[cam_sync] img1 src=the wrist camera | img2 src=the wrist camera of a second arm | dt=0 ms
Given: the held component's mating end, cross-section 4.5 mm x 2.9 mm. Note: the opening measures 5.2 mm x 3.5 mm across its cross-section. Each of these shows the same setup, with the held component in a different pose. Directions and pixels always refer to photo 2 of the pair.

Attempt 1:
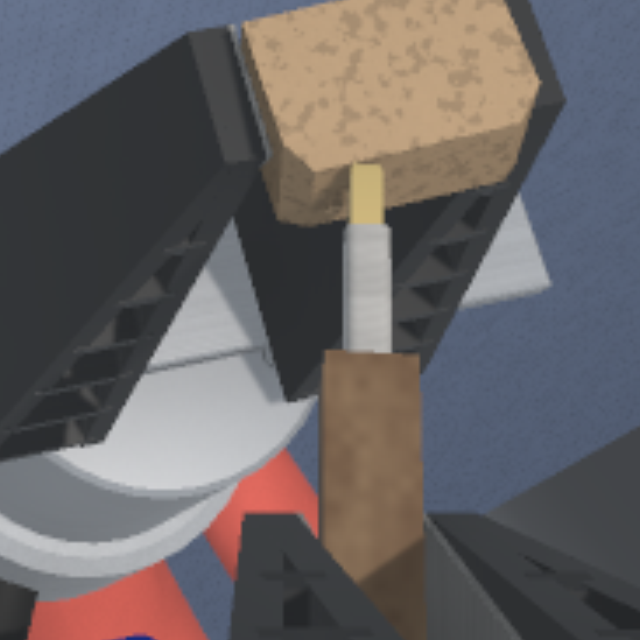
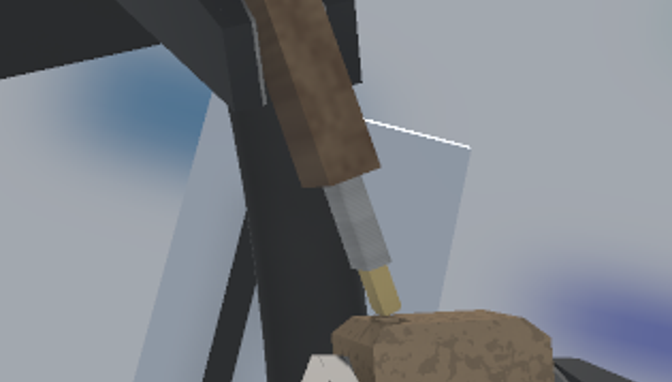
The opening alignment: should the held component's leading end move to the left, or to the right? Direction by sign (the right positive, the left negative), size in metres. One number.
+0.001
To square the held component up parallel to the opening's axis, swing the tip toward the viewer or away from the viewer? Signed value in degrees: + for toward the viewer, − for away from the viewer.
+7
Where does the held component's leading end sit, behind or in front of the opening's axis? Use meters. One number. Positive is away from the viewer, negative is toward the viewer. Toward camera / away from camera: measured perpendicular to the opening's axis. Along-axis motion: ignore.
+0.006
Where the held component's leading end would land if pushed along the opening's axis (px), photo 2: (388, 315)

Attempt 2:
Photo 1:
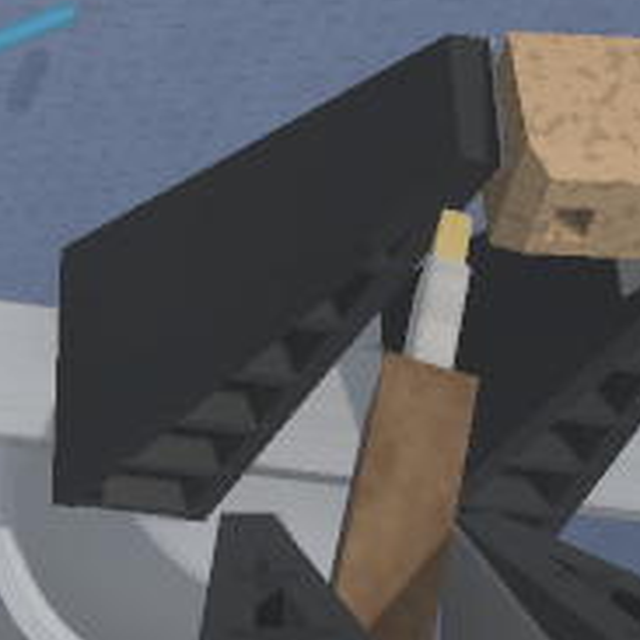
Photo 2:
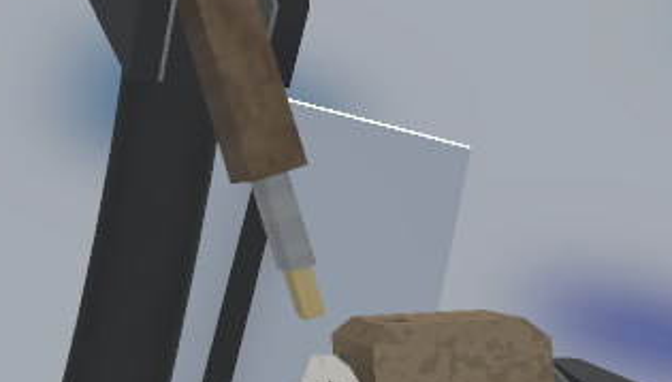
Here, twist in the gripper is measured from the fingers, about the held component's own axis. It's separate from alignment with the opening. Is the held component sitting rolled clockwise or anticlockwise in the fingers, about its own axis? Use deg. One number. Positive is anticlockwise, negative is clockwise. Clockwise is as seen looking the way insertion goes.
0
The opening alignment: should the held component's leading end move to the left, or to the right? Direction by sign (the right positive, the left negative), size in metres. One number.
+0.011
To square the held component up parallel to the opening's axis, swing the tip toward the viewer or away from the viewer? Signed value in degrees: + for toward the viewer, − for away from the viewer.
+6
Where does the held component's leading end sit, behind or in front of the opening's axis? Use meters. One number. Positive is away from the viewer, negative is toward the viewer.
-0.003
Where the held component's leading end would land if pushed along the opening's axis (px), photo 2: (312, 323)

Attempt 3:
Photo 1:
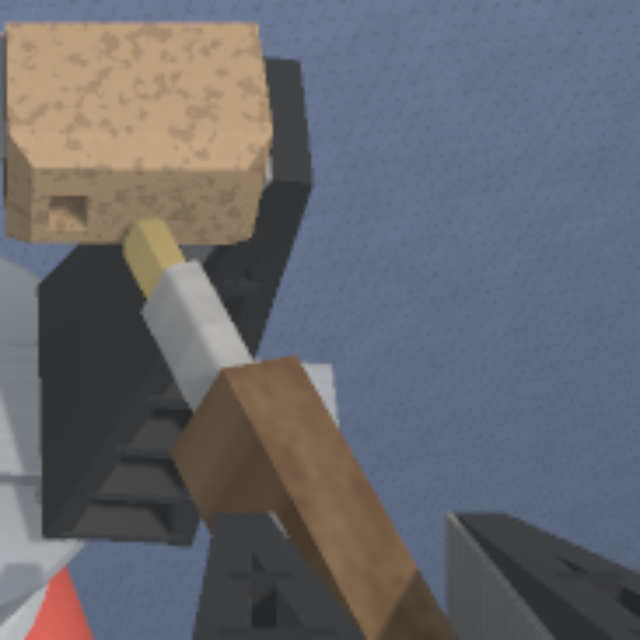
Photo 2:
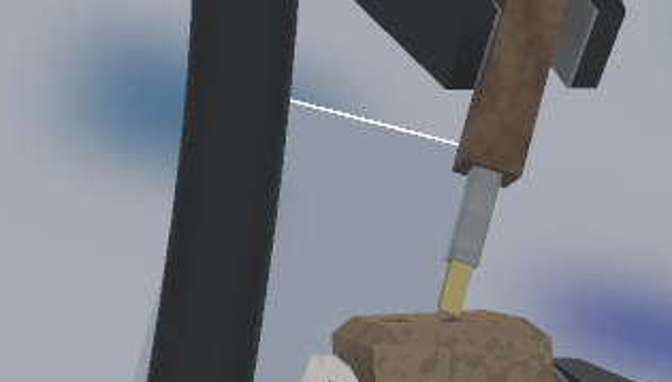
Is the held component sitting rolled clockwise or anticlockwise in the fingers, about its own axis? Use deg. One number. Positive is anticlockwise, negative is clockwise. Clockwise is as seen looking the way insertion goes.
-17
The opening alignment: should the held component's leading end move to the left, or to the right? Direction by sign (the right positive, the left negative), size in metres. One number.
-0.007
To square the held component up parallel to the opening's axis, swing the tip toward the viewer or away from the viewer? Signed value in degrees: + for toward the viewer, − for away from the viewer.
-8
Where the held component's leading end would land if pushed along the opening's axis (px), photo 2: (448, 318)
